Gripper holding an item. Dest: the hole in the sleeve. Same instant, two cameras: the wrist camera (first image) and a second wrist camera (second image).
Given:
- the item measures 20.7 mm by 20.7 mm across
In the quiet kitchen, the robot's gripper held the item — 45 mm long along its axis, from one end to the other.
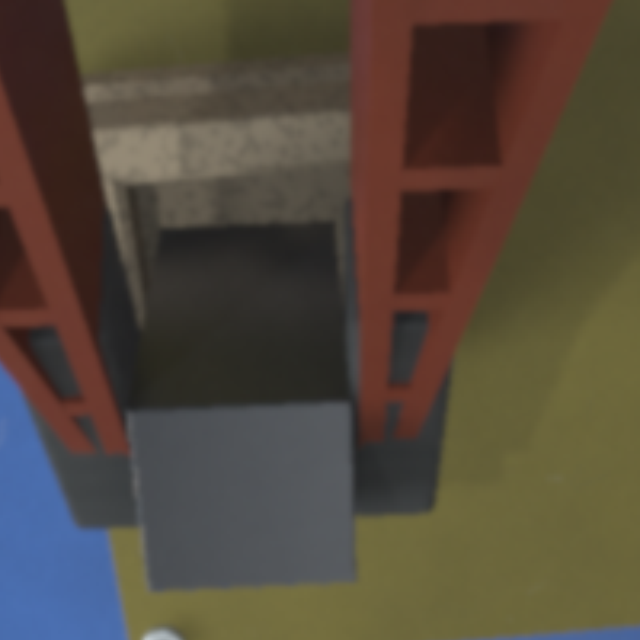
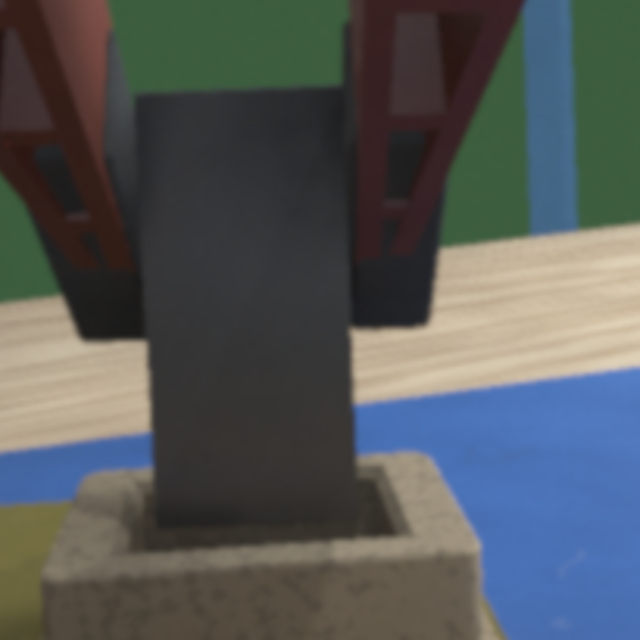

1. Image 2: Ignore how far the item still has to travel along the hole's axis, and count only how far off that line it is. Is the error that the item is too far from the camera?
Yes
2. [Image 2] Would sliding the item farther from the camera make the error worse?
Yes
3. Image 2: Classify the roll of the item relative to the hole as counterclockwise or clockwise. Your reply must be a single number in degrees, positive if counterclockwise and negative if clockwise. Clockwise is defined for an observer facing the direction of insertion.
-3
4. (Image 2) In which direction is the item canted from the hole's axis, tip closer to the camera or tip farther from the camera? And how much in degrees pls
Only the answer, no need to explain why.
0°
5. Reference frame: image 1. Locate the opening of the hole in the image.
[252, 284]
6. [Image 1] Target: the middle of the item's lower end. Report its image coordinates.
[253, 302]
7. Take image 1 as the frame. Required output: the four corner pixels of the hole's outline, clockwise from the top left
[123, 188], [355, 168], [371, 373], [156, 391]
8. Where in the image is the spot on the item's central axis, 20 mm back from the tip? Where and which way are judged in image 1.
[250, 379]
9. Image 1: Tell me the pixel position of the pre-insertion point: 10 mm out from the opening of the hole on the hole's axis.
[250, 319]
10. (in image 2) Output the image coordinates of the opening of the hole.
[260, 505]
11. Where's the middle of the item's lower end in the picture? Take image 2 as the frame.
[261, 498]
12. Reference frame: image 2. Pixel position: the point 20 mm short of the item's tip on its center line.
[252, 317]
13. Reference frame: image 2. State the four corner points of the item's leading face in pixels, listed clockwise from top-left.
[174, 479], [353, 470], [359, 519], [155, 530]
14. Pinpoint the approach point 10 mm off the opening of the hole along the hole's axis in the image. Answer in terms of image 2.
[255, 414]
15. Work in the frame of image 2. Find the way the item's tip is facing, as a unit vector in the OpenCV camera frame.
[0.04, 1.00, 0.07]
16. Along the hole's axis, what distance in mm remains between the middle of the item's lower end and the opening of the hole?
0.1 mm
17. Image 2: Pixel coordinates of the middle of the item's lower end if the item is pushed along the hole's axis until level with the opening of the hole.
[261, 499]
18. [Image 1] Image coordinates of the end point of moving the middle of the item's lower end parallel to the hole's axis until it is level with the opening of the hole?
[253, 301]
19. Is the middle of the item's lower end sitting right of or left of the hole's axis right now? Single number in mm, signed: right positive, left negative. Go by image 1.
0.2
